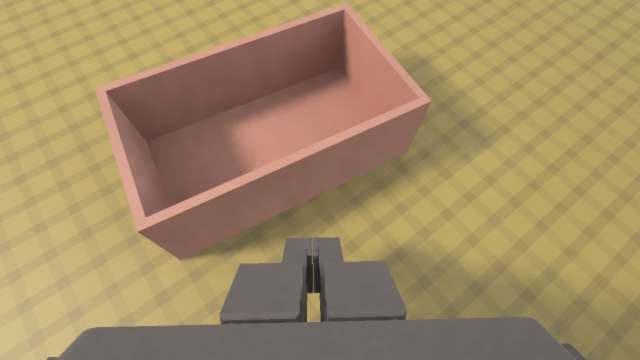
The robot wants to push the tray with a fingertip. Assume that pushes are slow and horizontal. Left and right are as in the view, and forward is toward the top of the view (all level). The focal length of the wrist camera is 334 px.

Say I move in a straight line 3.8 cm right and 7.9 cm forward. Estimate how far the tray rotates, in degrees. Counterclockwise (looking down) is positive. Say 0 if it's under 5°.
18
